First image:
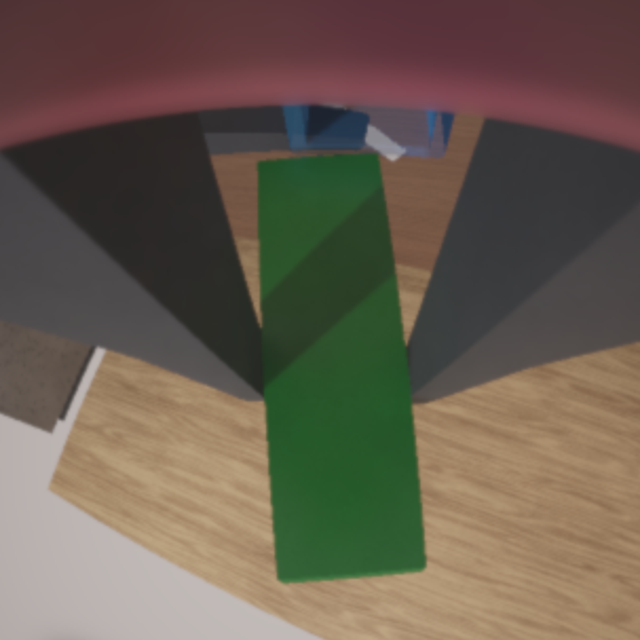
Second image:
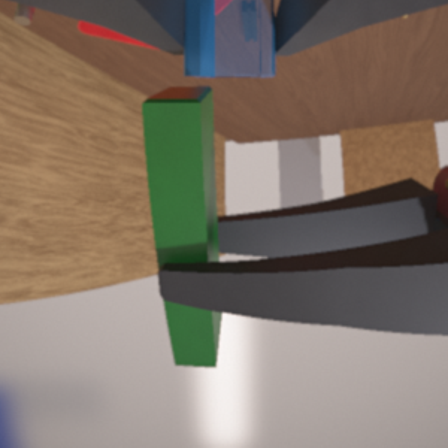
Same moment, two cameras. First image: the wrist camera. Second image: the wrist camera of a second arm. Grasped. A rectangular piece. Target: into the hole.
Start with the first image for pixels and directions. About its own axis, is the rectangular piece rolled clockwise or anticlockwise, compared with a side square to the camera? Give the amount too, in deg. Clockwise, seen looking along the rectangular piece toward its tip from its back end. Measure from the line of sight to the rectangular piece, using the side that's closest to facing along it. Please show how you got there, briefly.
Across its tip, its midline runs from (264, 176) to (371, 169)
Square to the camera, that would run from (264, 177) to (371, 168)
So it's rolled about 2° clockwise
So: 2° clockwise
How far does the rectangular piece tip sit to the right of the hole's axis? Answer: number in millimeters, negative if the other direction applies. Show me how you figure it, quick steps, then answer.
Tip at (318, 171), hole at (369, 122)
Gap along the axis ≈ 5.0 mm
Pushed straight in, it lands at (318, 159)
Its miss has a component of 49.4 px to the left
Scale that way ≈ 3.51 px/mm
Offset = 49.4 / 3.51 = 14.1 mm
So: -14.1
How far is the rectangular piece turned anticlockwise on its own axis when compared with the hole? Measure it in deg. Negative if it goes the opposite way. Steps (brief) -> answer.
Across its tip, its midline runs from (264, 176) to (371, 169)
Matched to the hole, that would run from (265, 177) to (371, 167)
So it's rolled about 2° clockwise
So: -2
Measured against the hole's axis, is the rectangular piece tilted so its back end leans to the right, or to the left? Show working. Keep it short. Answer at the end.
Tip at (318, 171)
50 mm back along its center line: (330, 322)
If it were straight, that would be at (311, 323)
The difference has a component of 19.2 px to the right
At about 3.87 px/mm, that's 19.2 / 3.87 = 5.0 mm
Its back end leans asin(5.0 / 50) = 6° that way, so its tip points to the left
So: Right
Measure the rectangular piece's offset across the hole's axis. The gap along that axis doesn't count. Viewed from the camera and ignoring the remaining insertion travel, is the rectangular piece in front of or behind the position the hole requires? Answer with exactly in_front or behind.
behind
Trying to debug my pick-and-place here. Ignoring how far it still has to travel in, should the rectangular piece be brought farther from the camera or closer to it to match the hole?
Closer
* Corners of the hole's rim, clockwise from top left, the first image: (300, 98), (439, 101), (430, 147), (306, 144)
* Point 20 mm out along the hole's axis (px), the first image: (369, 176)
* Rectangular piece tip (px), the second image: (181, 91)
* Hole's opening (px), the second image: (234, 76)
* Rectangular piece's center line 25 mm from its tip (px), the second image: (184, 162)
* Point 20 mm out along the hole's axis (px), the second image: (235, 130)
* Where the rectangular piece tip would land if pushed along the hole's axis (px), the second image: (181, 76)
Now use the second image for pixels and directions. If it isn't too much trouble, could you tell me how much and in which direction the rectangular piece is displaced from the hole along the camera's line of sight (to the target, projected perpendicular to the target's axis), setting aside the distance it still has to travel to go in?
11.9 mm toward the camera
